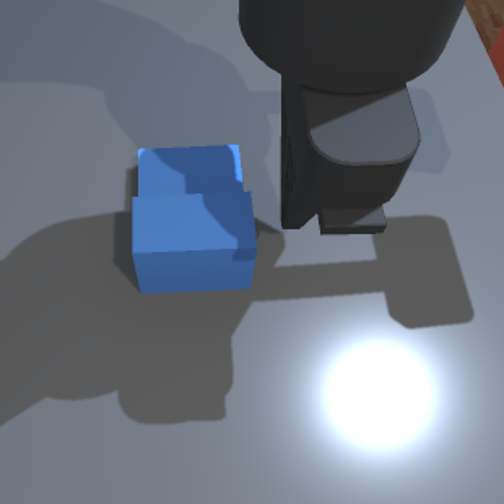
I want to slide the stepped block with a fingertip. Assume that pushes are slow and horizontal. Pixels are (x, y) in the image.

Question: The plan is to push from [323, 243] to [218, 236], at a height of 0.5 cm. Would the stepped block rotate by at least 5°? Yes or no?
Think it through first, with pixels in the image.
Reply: In the image, it goes mostly left.
The center of mass is at [192, 223]. Projected to the push's height, it's at [192, 234].
The push's line passes through the center of mass.
Pushing left, through the center of mass, slides it with almost no turn.
Answer: No
